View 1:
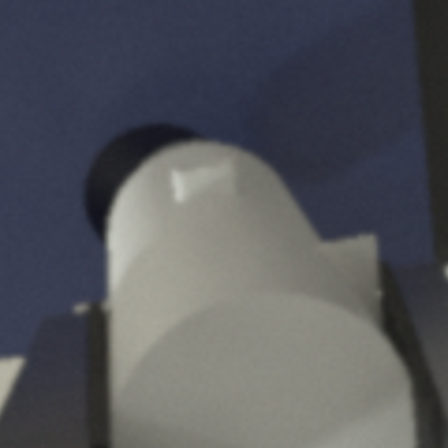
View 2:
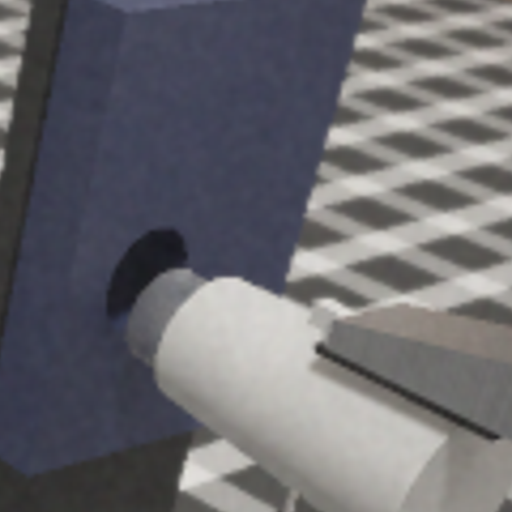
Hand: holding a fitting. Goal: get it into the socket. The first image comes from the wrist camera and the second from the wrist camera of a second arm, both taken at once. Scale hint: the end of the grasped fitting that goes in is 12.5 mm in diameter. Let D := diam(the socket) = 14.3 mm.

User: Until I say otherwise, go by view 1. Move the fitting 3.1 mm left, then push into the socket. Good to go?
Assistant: Yes. It's already straight, so go ahead.
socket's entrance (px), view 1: [158, 195]
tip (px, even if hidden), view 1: [193, 202]
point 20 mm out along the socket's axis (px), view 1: [172, 273]
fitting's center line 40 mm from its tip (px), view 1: [248, 380]
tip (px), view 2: [160, 312]
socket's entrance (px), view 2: [146, 280]
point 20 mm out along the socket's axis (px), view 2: [259, 341]
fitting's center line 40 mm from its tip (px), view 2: [395, 453]
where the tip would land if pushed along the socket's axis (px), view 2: [141, 302]
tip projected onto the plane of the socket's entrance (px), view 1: [190, 190]
